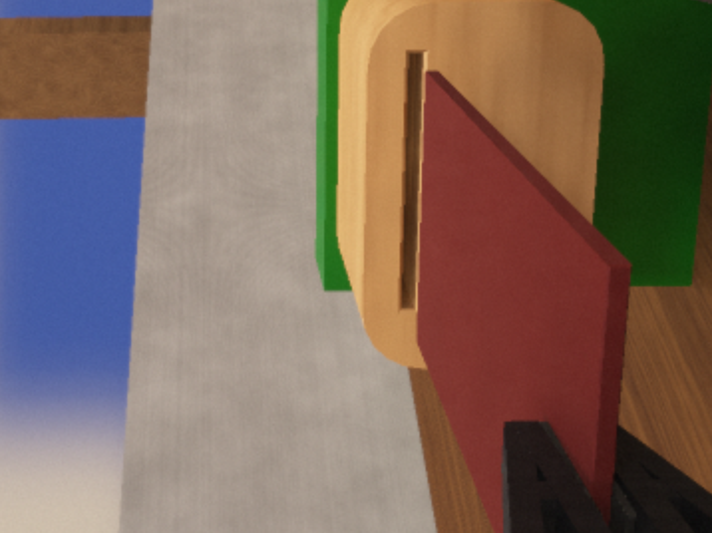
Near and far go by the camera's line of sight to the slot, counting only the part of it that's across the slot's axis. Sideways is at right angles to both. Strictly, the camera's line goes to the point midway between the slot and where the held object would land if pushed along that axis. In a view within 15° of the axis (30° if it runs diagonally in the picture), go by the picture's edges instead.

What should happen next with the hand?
It's lined up and straight, so push it straight in.

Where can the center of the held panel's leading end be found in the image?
(426, 209)

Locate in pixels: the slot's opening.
(412, 185)

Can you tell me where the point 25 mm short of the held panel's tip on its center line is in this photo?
(458, 263)

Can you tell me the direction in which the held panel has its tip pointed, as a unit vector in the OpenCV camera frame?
[0.00, -0.24, 0.97]

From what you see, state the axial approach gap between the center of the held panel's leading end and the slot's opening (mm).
14 mm

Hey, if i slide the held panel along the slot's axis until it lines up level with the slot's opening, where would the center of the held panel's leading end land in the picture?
(412, 185)

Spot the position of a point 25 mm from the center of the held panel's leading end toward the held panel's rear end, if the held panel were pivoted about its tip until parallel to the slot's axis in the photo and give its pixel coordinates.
(458, 263)
